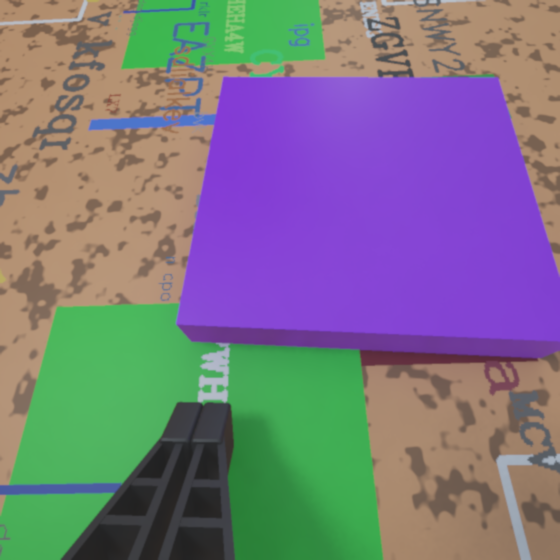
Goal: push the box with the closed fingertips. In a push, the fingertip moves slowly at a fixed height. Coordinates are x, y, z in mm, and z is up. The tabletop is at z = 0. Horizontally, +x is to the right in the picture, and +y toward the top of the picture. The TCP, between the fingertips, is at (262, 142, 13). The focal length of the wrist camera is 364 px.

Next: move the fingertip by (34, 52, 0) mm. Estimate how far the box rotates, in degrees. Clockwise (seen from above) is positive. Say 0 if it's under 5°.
0

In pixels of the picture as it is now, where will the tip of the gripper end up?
(309, 274)
